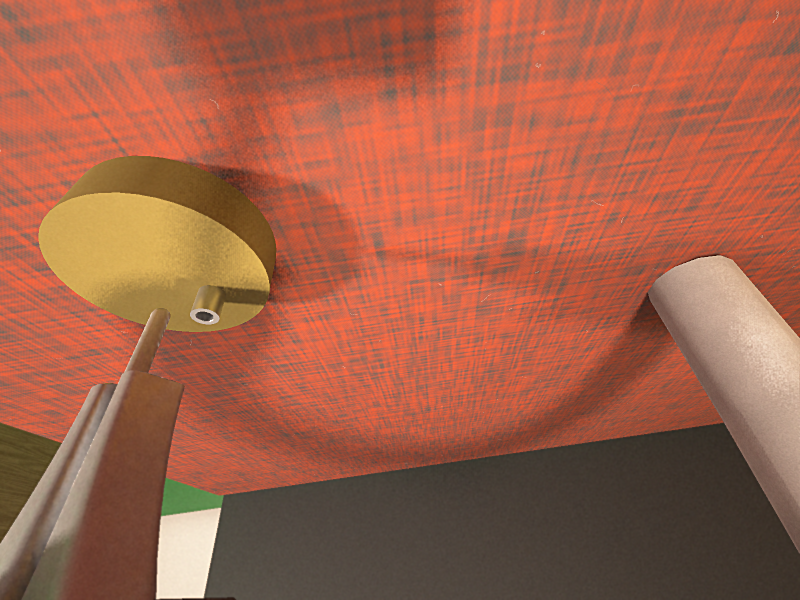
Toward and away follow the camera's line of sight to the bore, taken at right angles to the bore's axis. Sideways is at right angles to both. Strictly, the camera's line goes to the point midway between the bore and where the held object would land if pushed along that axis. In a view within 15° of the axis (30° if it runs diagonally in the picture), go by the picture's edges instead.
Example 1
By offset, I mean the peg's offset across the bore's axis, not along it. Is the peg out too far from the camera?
No
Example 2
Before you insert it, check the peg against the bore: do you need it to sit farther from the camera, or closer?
Farther
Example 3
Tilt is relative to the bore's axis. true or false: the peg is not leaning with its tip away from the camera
false
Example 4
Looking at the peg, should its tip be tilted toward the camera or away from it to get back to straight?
toward
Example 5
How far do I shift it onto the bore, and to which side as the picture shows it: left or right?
14 mm to the right
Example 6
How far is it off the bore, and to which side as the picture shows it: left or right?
14 mm to the left
